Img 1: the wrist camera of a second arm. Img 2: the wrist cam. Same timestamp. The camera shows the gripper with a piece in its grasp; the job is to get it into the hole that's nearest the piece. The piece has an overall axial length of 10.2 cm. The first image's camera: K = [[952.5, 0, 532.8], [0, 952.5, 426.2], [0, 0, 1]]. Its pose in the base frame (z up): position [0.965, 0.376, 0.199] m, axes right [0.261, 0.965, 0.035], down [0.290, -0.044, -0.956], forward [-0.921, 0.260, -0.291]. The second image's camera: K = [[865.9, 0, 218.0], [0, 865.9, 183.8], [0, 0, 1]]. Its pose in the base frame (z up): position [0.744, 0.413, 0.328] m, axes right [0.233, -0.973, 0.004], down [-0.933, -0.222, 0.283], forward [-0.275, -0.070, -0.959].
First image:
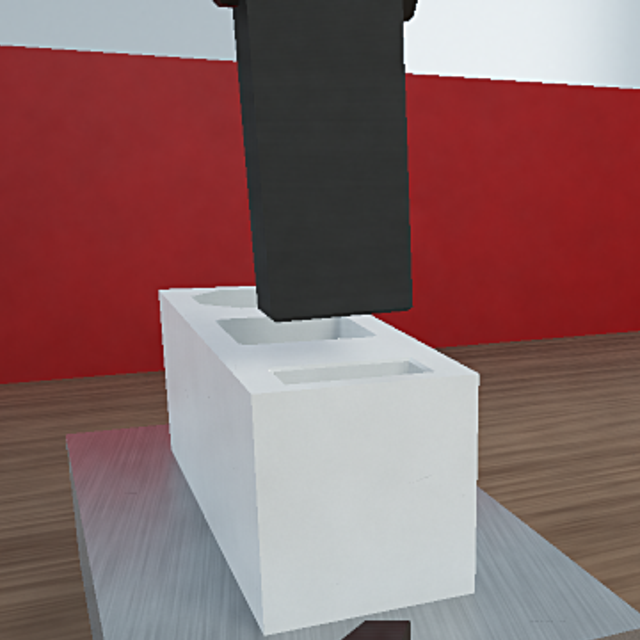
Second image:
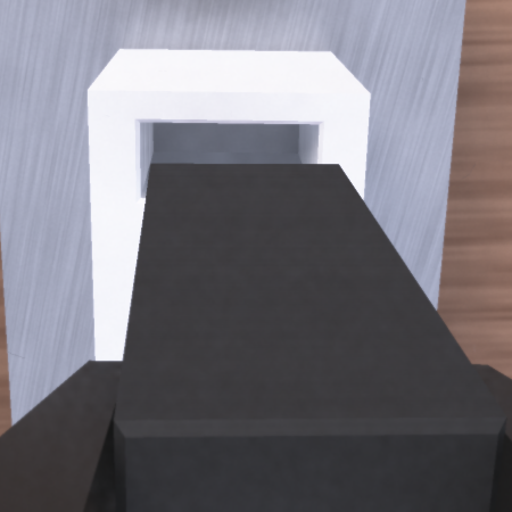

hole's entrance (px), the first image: (351, 369)
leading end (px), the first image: (336, 312)
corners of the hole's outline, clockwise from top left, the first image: (271, 368), (408, 357), (431, 371), (287, 383)
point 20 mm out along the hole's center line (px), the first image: (350, 300)
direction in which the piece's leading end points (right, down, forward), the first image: [-0.01, 0.95, 0.31]
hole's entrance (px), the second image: (228, 162)
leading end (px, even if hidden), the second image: (244, 200)
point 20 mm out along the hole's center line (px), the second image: (230, 187)
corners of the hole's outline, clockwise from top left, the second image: (139, 123), (319, 125), (316, 201), (140, 199)
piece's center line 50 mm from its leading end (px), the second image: (264, 293)
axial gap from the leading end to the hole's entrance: 16.2 mm
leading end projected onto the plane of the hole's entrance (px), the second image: (241, 179)
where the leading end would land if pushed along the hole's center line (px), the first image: (337, 367)

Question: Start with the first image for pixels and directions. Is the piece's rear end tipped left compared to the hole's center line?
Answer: yes

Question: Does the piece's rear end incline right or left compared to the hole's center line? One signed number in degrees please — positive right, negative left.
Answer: -2

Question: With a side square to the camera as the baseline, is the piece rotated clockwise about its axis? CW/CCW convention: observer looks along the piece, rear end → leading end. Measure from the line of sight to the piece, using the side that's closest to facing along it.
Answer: no

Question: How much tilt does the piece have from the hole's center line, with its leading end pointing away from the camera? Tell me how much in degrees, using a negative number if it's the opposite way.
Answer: 1

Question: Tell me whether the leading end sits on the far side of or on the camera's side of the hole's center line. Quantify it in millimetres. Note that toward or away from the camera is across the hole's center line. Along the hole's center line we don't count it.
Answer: far side, 2.9 mm
